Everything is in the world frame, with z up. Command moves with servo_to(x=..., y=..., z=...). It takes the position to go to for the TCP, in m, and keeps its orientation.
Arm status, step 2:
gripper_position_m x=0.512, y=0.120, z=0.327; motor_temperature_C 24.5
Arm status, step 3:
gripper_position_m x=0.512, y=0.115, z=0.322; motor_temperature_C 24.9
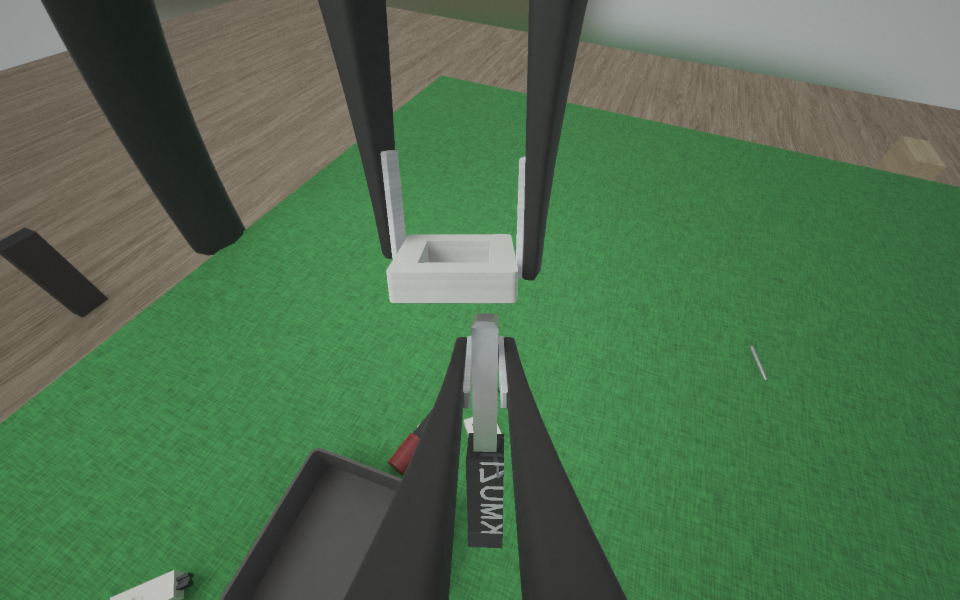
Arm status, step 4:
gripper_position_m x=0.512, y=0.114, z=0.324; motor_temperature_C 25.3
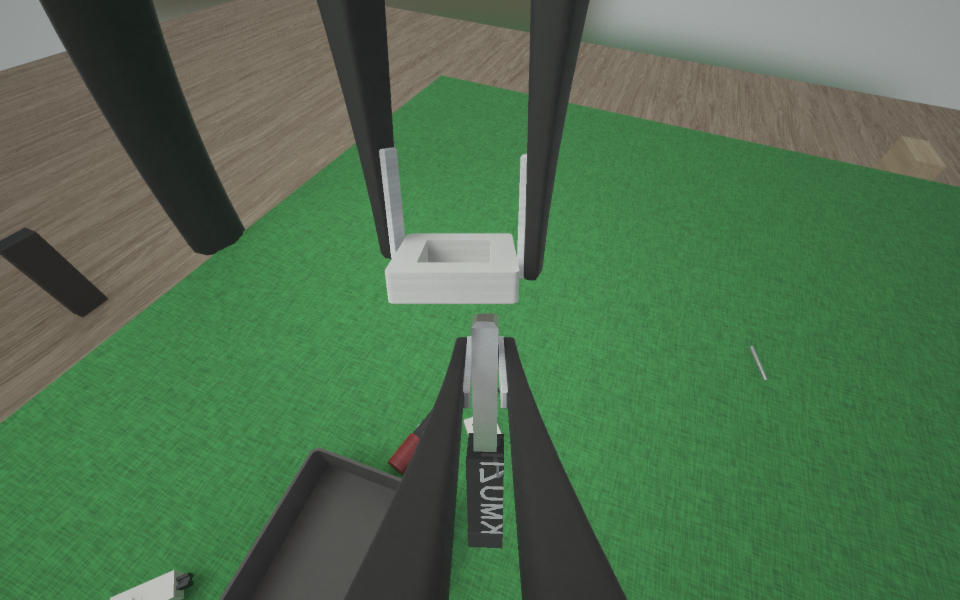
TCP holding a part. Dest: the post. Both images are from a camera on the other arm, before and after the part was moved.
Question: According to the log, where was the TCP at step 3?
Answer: x=0.512, y=0.115, z=0.322
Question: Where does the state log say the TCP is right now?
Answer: x=0.512, y=0.114, z=0.324
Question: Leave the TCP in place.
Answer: servo_to(x=0.512, y=0.114, z=0.324)
